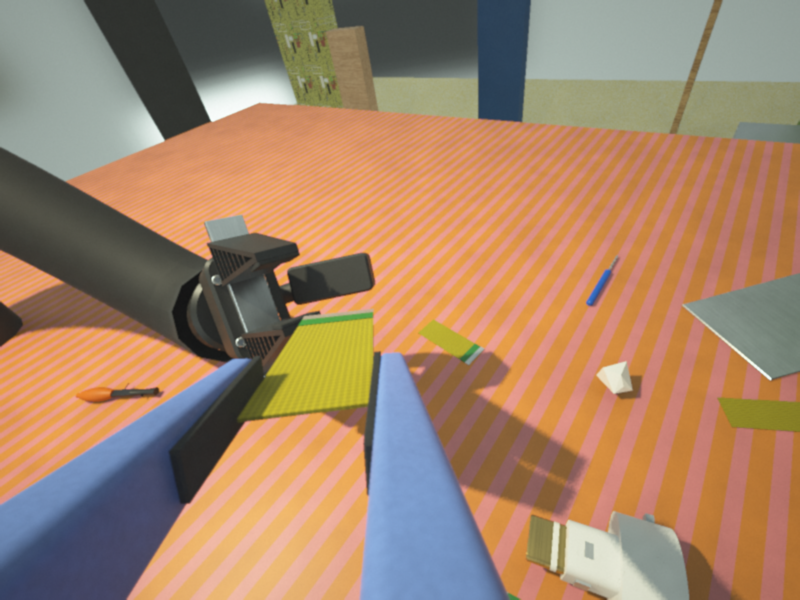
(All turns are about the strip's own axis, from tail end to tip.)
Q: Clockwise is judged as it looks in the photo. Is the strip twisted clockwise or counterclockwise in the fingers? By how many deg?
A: Counterclockwise, 3.5°
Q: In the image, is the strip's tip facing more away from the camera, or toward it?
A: Away
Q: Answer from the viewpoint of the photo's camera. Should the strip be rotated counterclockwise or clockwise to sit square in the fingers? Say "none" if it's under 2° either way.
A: Clockwise
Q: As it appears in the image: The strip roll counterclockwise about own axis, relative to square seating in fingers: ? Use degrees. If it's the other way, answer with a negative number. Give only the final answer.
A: 3.5
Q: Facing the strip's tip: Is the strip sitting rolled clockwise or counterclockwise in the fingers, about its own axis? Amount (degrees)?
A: Clockwise, 3.5°
